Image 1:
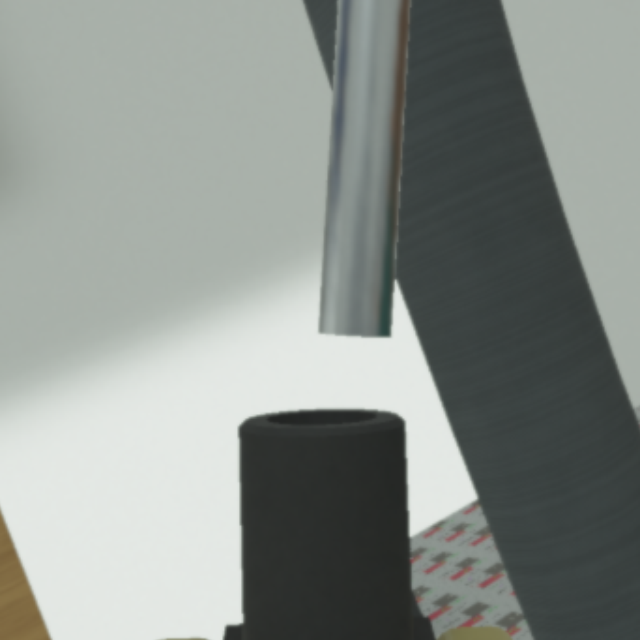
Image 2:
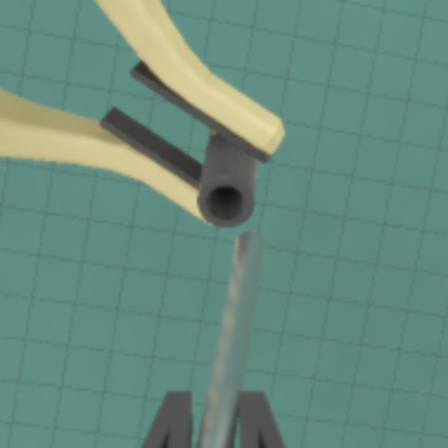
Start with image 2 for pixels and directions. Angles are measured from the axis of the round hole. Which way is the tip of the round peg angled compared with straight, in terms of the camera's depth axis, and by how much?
Toward the camera, 5°
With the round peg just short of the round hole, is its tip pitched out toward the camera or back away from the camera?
Out toward the camera
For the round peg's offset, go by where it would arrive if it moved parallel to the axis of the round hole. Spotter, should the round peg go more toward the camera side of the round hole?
Yes
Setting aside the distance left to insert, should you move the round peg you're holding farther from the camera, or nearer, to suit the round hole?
Nearer
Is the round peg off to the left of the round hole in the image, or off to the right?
It's off to the right.
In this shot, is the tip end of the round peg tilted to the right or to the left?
It's tilted to the right.
